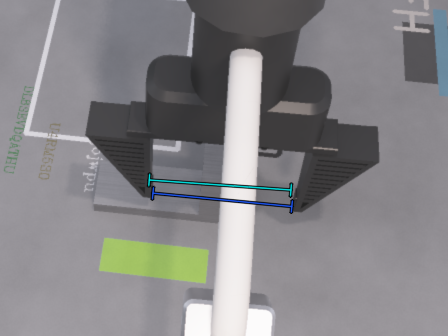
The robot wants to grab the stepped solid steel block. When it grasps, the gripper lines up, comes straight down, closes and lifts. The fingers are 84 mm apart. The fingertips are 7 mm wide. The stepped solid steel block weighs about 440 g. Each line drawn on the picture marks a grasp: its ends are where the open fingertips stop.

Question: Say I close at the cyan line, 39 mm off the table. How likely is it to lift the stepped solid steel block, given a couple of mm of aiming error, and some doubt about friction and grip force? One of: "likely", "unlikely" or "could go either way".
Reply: likely
